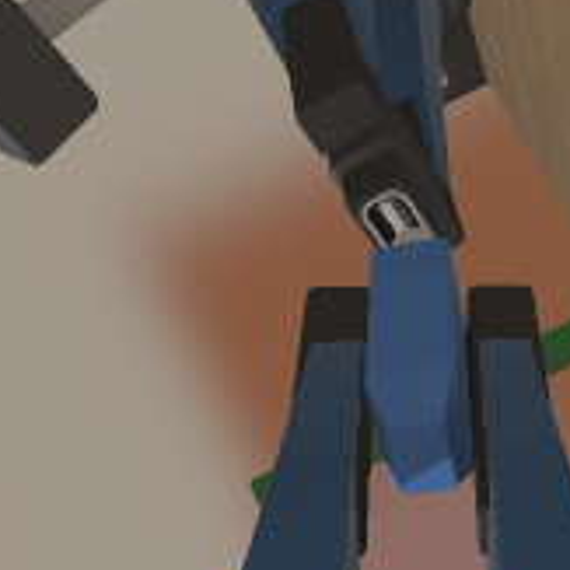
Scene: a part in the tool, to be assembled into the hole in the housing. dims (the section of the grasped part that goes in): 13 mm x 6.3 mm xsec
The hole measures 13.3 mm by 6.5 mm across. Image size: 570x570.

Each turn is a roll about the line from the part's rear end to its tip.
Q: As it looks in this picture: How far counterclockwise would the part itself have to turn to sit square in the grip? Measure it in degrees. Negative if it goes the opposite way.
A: -10
